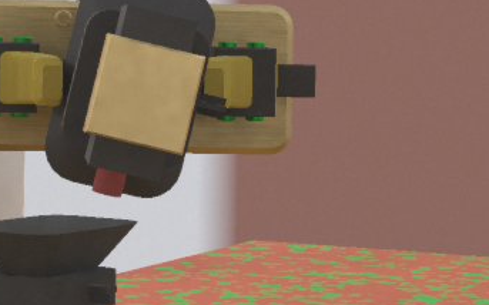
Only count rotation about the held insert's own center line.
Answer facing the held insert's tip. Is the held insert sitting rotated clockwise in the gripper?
yes

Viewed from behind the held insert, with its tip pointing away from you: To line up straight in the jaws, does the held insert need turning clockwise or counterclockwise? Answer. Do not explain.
clockwise

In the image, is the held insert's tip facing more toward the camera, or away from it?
toward

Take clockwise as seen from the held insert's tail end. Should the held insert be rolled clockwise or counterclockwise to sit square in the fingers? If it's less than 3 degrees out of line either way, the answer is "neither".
clockwise

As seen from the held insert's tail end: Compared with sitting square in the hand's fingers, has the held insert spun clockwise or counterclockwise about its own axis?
counterclockwise
